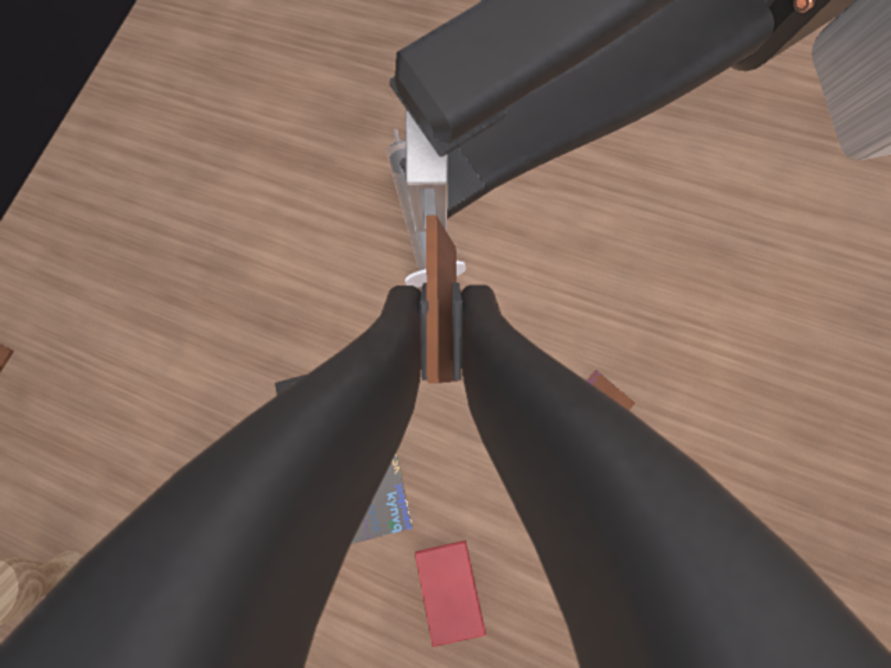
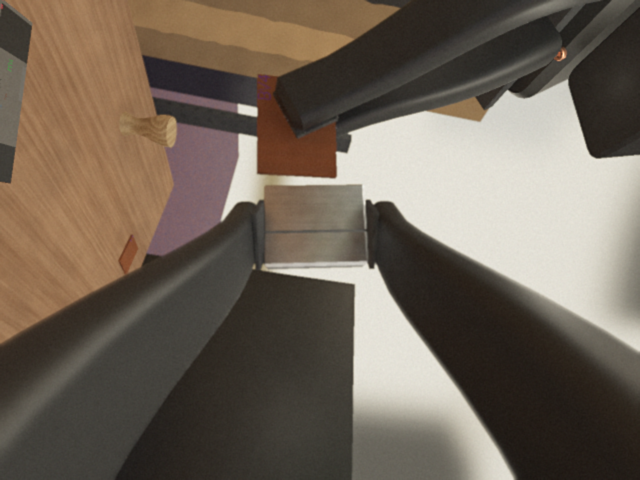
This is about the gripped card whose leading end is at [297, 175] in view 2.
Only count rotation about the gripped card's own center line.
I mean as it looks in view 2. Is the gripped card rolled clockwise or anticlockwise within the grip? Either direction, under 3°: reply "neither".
Clockwise
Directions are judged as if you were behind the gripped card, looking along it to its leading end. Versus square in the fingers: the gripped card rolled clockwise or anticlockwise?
Anticlockwise
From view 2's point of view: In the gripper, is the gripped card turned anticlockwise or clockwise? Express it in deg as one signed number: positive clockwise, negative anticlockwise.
10
